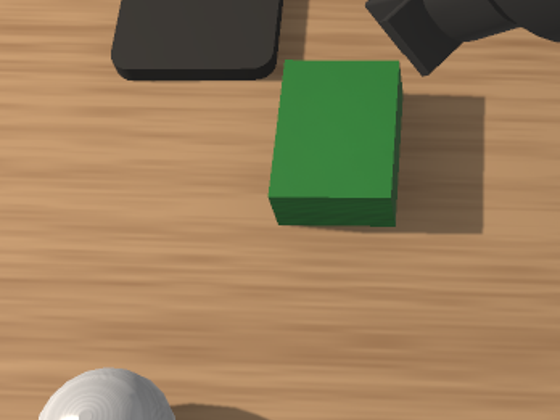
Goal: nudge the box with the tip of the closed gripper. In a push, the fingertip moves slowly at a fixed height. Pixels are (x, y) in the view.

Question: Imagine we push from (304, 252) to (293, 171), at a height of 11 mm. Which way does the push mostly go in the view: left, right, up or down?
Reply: up

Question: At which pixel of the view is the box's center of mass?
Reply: (339, 142)

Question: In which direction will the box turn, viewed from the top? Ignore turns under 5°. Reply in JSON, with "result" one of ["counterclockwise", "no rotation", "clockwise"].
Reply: {"result": "clockwise"}
